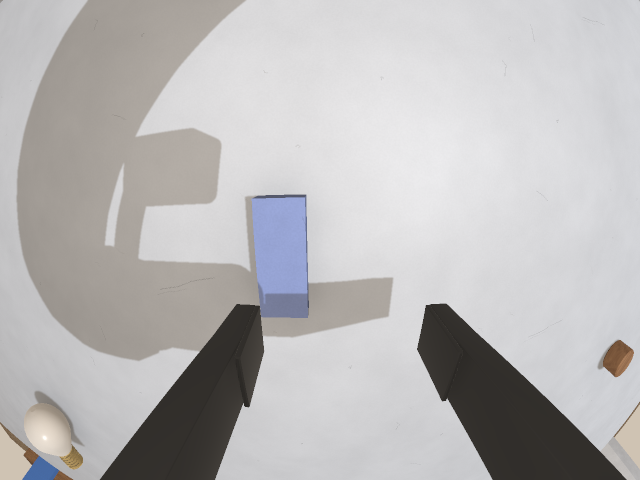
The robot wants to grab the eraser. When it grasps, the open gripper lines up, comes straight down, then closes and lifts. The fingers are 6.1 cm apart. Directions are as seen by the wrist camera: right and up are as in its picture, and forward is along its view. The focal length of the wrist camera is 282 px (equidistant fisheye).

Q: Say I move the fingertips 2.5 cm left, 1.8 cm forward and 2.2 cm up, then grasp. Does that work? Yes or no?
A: Yes

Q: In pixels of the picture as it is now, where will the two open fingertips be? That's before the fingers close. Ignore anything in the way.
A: (214, 266) and (353, 269)

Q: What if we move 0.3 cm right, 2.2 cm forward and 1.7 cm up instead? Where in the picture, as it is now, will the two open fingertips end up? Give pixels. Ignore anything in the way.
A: (277, 277) and (412, 277)

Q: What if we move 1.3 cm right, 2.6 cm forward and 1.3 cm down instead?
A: (302, 340) and (426, 336)
